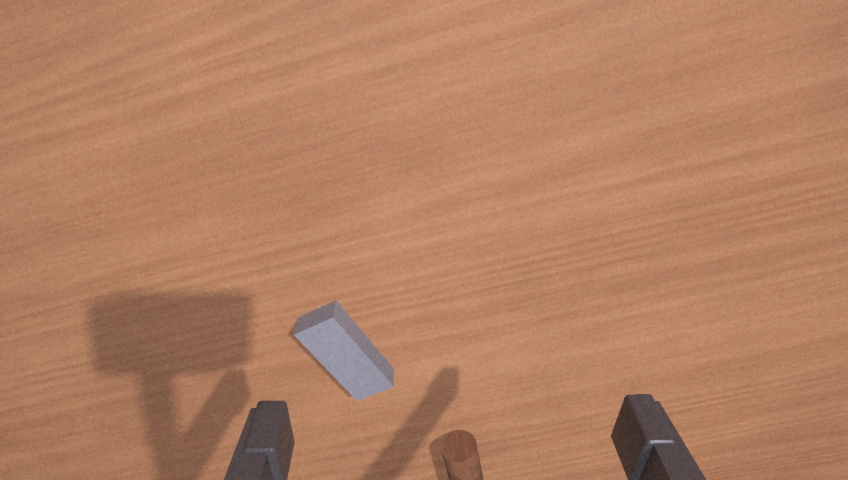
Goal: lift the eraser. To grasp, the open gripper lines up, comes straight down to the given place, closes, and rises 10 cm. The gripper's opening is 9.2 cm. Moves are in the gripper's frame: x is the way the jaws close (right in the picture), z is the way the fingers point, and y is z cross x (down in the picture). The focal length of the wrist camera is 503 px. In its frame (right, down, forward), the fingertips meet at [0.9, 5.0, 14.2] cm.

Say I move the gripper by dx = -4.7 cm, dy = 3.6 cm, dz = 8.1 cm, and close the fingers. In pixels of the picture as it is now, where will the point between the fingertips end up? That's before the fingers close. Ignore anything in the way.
[332, 319]

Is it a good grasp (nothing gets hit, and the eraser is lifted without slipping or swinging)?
Yes.

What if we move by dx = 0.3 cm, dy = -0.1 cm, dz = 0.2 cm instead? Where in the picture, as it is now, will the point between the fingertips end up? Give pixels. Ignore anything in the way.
[464, 408]
